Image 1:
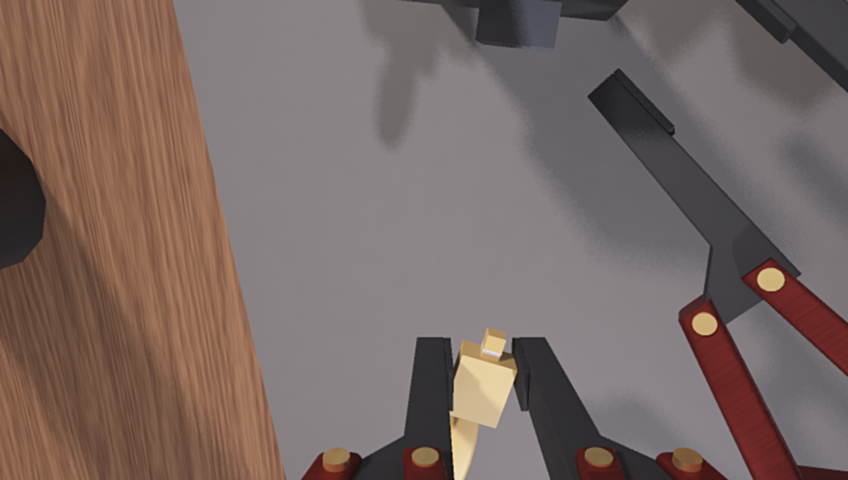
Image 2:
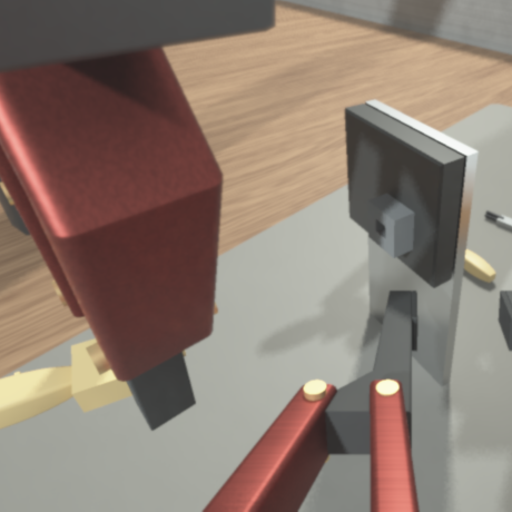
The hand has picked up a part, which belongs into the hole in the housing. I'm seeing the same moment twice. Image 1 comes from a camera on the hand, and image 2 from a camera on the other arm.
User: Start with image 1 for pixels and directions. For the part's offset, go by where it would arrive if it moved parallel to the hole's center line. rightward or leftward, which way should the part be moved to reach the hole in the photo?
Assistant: leftward
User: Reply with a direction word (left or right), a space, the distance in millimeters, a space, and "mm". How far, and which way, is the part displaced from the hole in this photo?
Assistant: right 6 mm
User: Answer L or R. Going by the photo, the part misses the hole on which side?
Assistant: R
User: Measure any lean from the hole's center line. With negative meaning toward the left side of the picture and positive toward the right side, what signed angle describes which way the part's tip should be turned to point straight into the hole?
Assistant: -9°
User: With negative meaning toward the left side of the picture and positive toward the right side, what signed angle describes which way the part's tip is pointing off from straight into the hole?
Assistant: +9°
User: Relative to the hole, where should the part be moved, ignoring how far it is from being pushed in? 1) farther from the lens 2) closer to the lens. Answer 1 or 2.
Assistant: 2
